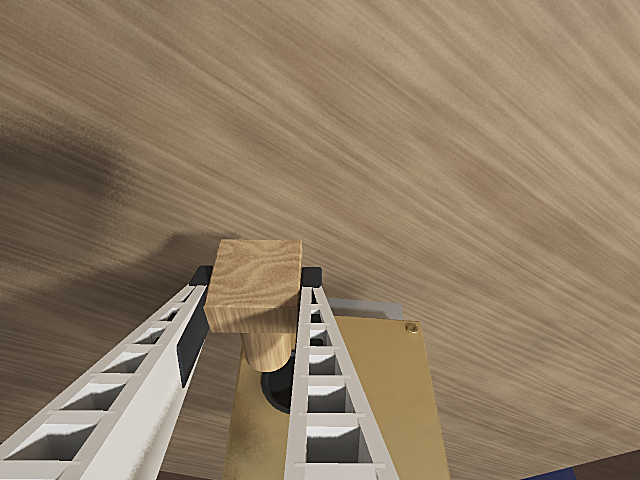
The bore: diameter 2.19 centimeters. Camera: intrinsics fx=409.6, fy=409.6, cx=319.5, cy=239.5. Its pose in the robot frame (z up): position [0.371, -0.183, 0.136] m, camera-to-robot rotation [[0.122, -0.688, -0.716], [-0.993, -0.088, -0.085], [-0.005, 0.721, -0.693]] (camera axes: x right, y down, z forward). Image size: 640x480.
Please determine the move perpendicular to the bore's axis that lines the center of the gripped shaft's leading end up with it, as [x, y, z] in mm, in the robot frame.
[0.0, -11.8, 4.7]

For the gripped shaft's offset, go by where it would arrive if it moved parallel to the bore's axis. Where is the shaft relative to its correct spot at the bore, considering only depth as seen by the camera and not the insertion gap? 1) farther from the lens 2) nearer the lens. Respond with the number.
1

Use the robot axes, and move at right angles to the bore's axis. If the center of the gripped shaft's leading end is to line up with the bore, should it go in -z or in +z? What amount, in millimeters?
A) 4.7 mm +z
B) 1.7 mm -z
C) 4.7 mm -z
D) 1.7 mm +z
A

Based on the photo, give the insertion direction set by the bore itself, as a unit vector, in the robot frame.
[-1.00, 0.00, 0.00]

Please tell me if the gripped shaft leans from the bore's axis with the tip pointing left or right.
right

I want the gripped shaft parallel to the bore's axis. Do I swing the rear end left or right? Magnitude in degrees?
right, 6 degrees

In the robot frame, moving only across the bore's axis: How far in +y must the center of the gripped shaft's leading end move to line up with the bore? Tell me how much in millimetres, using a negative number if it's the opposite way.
-11.8

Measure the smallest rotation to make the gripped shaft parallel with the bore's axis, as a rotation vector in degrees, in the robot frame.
[0, -1, -6]
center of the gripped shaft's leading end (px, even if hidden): (268, 352)
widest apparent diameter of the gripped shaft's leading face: 38 px
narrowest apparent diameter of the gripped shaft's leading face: 33 px
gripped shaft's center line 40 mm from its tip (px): (259, 290)
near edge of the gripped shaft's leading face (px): (265, 369)
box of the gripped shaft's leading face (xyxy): [249, 336, 287, 369]
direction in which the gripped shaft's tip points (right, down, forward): [-0.02, 0.70, 0.71]
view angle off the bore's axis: 25 degrees
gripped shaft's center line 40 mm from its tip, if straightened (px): (272, 291)
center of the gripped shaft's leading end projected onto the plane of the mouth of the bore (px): (267, 366)
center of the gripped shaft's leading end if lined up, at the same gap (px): (297, 365)
